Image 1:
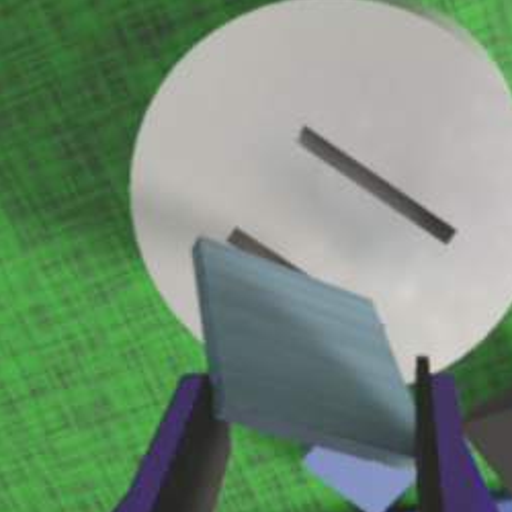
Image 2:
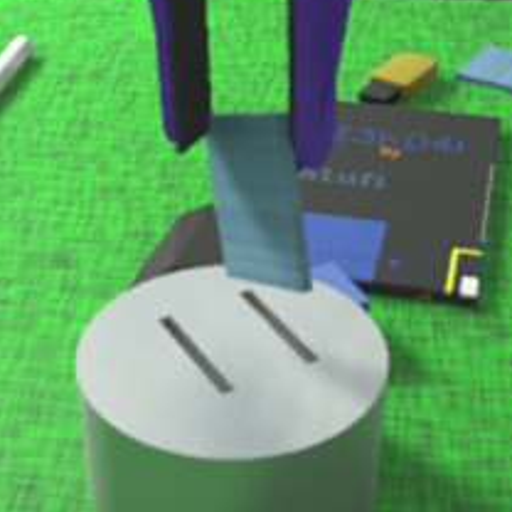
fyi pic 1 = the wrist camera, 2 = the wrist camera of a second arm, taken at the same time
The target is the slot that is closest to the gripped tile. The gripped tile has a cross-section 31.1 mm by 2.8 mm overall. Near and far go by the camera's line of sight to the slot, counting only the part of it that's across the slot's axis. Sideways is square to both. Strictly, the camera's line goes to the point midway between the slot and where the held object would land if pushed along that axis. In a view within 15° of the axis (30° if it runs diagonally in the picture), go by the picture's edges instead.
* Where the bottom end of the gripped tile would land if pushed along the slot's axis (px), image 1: [300, 242]
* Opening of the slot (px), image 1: [306, 284]
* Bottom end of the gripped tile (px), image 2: [268, 283]

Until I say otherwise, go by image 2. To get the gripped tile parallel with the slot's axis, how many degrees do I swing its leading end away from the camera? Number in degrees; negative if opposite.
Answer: 21

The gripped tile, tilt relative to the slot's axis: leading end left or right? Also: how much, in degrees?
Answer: 9° right
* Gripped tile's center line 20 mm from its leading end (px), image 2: [254, 194]

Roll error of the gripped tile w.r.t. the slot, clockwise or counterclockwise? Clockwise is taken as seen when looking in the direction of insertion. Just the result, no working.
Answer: Counterclockwise

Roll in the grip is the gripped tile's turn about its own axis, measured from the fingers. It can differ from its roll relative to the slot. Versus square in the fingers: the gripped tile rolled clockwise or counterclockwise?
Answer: Clockwise
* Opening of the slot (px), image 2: [277, 325]
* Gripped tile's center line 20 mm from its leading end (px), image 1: [307, 354]

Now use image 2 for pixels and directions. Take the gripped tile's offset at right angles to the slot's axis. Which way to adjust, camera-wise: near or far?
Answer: Far.

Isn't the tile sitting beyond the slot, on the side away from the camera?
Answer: No
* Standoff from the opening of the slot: 16.7 mm
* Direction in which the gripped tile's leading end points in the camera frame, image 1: [-0.24, -0.52, 0.82]
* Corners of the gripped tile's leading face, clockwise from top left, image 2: [227, 277], [237, 274], [313, 290], [302, 294]
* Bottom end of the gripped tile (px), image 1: [285, 274]
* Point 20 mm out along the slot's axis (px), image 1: [288, 328]
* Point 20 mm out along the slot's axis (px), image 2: [279, 253]
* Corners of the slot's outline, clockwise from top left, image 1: [235, 226], [385, 326], [374, 340], [225, 241]
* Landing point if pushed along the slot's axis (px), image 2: [267, 343]

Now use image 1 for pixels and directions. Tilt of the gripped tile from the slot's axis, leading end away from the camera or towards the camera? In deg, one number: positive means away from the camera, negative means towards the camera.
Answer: -7
